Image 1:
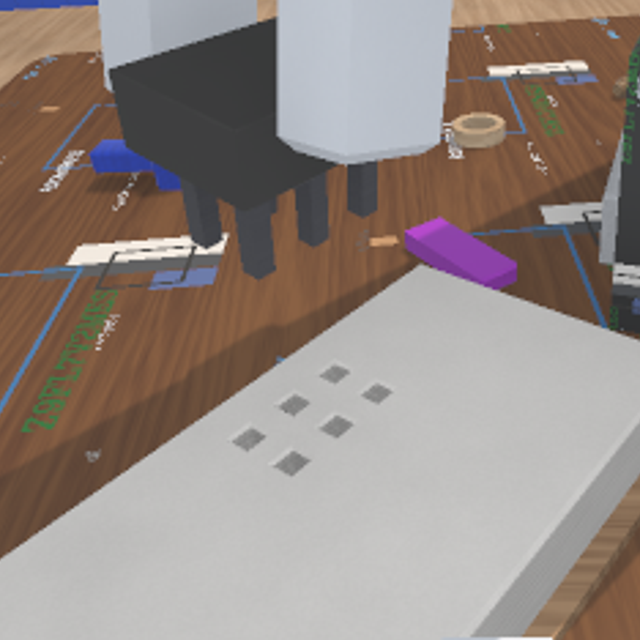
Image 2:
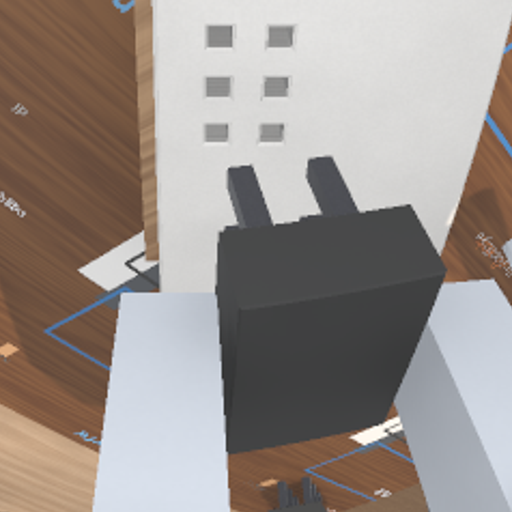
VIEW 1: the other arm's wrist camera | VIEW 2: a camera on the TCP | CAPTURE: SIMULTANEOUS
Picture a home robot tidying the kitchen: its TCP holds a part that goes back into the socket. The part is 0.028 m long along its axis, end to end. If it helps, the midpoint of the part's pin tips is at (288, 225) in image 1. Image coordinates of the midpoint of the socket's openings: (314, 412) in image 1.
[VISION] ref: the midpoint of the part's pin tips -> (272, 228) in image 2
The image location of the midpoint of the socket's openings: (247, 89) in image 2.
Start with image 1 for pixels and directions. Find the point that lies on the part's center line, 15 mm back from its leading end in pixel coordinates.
(281, 144)
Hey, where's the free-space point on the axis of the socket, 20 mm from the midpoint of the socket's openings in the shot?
(296, 332)
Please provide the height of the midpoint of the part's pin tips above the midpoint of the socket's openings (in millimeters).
41.5
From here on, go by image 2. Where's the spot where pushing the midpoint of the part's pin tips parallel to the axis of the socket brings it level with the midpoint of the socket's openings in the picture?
(253, 79)
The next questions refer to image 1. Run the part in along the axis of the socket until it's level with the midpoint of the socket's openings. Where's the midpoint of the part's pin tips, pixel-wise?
(326, 408)
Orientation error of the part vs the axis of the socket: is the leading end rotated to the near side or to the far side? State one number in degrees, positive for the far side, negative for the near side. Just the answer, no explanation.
7.1
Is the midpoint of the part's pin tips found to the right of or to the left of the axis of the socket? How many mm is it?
2.5 mm right
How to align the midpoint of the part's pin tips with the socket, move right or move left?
left
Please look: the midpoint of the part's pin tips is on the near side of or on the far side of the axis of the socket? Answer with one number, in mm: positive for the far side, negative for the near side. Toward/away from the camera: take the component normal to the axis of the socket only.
0.5
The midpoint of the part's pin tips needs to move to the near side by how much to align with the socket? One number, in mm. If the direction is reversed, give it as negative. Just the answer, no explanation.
0.5
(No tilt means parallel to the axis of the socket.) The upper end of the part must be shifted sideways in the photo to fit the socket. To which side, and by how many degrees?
Left, 5.7°
